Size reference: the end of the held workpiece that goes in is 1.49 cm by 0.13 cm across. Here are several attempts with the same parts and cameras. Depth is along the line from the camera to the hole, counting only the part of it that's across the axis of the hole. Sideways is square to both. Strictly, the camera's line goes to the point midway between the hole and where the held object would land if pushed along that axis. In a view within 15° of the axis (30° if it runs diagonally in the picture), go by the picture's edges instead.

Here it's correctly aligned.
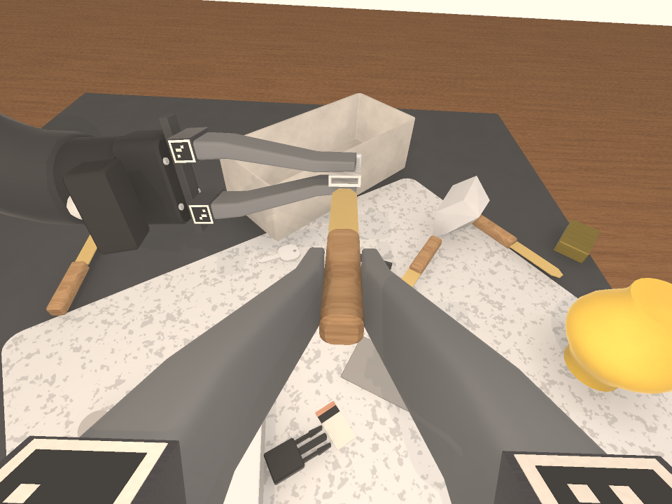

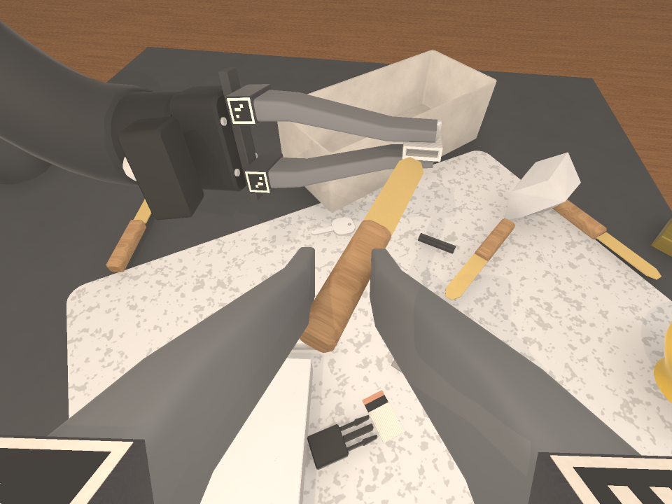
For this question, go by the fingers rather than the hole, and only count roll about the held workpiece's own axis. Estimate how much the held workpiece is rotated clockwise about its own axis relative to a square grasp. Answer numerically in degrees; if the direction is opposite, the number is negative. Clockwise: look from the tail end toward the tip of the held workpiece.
13

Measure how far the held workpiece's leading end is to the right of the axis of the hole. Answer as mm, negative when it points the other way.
-3.7

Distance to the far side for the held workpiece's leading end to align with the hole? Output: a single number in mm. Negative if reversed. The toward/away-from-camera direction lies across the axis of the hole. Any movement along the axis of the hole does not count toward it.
-2.7

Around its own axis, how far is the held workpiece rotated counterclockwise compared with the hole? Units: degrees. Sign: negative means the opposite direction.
-17

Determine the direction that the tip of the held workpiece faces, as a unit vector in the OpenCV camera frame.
[0.43, -0.68, 0.59]

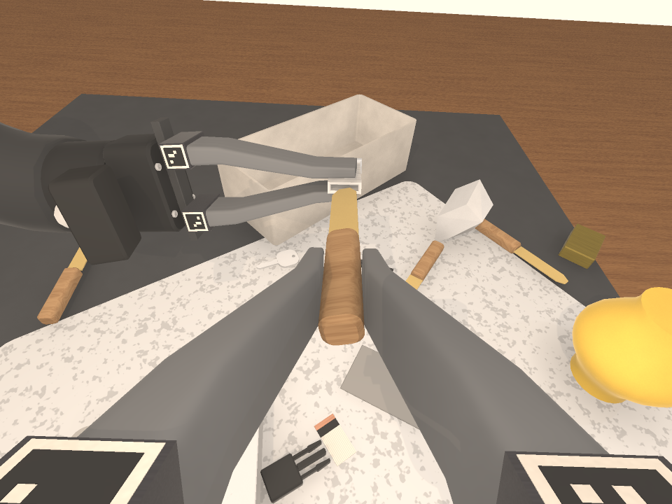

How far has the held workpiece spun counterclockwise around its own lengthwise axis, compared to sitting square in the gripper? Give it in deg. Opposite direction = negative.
12

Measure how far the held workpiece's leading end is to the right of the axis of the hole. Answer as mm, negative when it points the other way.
0.0

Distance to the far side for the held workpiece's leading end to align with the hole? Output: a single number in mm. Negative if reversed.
0.0

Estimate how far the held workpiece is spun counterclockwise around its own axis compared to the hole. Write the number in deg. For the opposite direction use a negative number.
12

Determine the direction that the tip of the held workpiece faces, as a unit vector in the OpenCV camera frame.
[0.03, -0.54, 0.84]

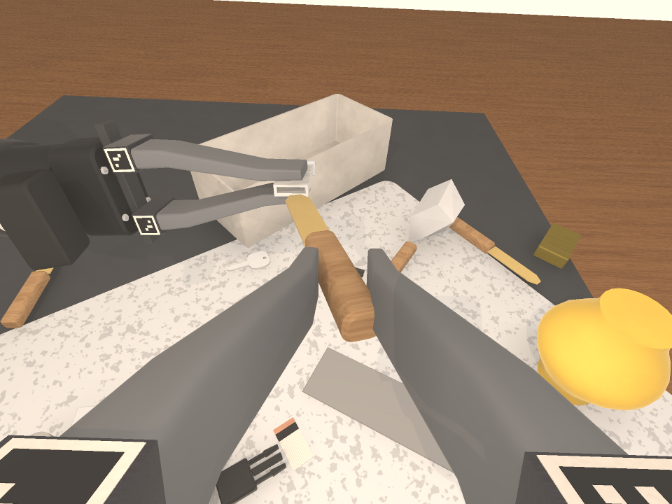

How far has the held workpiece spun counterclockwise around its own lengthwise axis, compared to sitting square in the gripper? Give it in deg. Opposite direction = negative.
0

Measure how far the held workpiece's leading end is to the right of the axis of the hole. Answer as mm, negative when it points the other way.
3.4

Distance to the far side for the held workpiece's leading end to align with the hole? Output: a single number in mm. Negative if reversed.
-1.3

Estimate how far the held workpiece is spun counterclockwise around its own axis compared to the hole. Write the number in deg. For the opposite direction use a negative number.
0

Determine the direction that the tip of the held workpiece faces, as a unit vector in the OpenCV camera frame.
[-0.28, -0.50, 0.82]

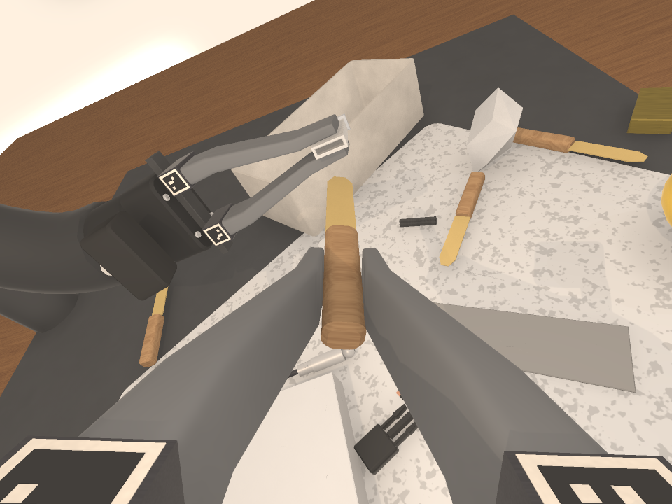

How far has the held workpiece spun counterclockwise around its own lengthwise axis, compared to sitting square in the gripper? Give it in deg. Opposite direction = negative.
-5

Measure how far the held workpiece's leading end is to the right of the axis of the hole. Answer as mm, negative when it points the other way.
7.1

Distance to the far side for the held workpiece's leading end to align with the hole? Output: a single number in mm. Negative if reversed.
-15.6

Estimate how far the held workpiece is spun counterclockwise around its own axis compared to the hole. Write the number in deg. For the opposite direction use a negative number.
-28

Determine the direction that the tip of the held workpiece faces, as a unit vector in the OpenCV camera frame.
[0.00, -0.61, 0.79]

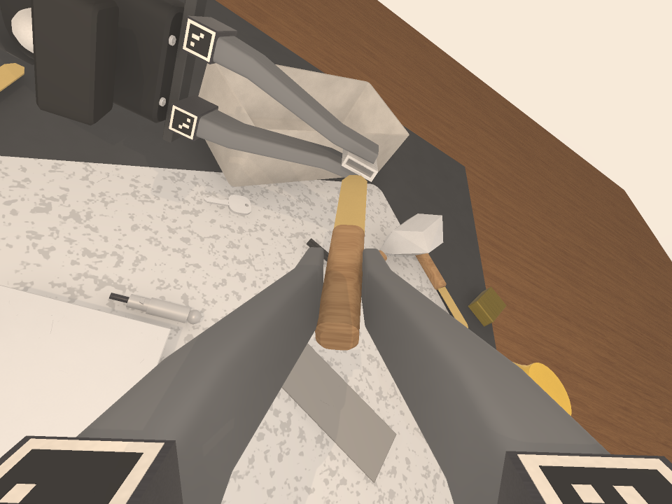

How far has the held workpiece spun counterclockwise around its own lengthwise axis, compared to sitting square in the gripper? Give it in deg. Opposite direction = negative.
0

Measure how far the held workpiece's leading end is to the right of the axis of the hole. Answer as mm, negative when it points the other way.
-2.7

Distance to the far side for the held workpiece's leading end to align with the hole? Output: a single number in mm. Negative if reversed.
-4.2

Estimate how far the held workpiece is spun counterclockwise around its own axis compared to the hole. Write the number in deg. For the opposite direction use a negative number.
29

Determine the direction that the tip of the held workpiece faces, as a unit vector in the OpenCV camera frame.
[0.09, -0.62, 0.78]

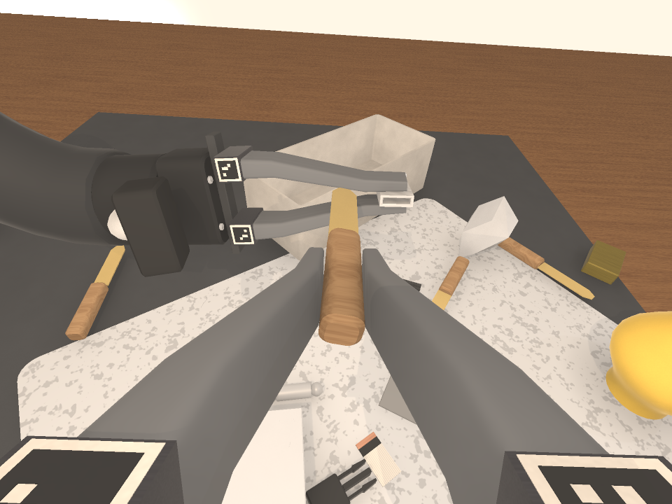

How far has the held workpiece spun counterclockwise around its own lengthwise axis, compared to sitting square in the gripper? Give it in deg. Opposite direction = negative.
-11

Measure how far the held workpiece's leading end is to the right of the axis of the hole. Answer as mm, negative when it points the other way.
-30.6

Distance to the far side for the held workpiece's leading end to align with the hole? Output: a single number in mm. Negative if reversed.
15.6

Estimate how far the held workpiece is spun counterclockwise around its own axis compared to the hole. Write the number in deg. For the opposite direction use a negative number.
-11

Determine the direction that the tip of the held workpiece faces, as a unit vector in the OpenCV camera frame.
[0.03, -0.54, 0.84]

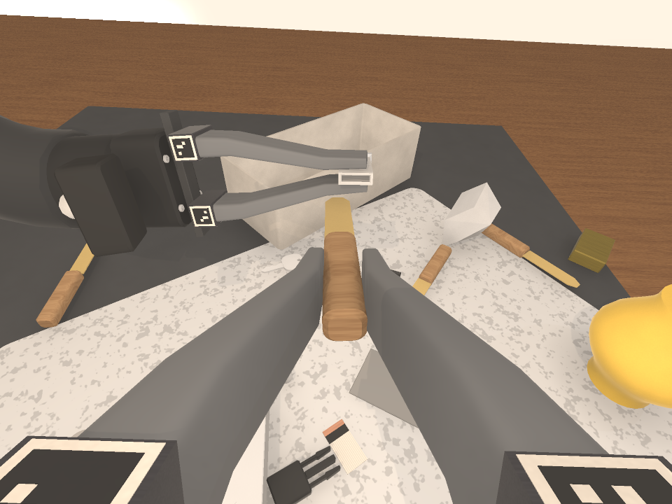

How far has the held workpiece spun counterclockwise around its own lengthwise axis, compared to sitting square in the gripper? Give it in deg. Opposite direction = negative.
2

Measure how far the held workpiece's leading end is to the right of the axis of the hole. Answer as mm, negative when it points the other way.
-11.4

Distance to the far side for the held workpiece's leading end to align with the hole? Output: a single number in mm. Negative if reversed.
-12.3

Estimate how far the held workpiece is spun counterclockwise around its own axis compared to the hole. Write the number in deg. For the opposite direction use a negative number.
2

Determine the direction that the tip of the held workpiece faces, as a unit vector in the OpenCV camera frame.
[-0.02, -0.49, 0.87]
